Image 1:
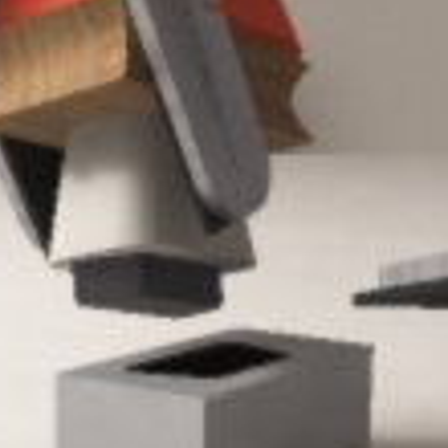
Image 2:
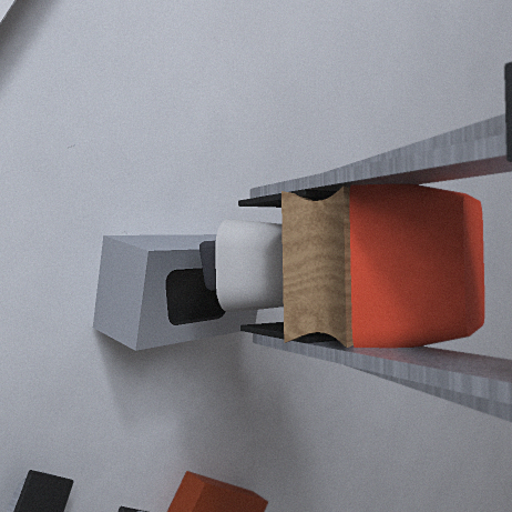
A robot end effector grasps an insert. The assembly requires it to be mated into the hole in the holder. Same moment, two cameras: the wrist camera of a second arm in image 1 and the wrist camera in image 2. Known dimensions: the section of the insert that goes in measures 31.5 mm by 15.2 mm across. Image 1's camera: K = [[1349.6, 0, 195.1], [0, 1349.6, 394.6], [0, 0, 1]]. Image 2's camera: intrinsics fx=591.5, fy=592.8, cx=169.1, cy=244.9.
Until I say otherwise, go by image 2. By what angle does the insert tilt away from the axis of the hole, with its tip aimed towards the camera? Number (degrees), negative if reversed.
9
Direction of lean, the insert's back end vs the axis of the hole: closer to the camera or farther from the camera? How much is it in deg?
farther, 9°
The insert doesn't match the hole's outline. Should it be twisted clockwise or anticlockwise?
anticlockwise
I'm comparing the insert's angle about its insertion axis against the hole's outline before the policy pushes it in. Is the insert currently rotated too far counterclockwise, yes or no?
No.
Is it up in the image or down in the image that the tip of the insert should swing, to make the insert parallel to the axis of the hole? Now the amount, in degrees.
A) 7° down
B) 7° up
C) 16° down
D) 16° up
D
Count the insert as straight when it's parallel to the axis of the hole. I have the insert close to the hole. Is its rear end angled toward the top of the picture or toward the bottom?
Top
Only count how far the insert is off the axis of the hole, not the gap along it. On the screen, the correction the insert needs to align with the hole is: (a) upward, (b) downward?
(b) downward
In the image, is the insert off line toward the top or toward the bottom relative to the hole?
Toward the top
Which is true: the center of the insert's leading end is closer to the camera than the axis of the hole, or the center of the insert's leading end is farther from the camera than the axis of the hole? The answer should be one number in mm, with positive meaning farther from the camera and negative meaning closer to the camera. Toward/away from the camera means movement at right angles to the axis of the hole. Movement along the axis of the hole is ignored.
-4.6
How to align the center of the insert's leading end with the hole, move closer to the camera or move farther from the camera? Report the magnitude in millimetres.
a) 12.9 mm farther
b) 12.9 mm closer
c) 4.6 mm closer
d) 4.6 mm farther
d
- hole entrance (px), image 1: (215, 360)
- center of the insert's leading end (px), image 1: (157, 308)
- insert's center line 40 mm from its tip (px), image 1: (146, 98)
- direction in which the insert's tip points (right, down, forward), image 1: [0.05, 1.00, -0.09]
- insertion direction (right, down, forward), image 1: [-0.01, 0.97, 0.23]
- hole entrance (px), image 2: (201, 295)
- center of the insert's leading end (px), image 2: (223, 265)
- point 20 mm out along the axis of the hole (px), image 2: (247, 312)
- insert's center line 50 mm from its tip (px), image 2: (383, 264)
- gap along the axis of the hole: 8.5 mm
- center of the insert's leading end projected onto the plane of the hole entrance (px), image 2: (204, 259)
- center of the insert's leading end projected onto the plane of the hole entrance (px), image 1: (156, 353)
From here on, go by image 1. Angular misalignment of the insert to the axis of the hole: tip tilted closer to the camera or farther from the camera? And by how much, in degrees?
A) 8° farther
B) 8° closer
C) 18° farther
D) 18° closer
D
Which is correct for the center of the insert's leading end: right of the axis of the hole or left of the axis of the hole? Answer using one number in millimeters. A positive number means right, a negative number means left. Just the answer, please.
-10.9
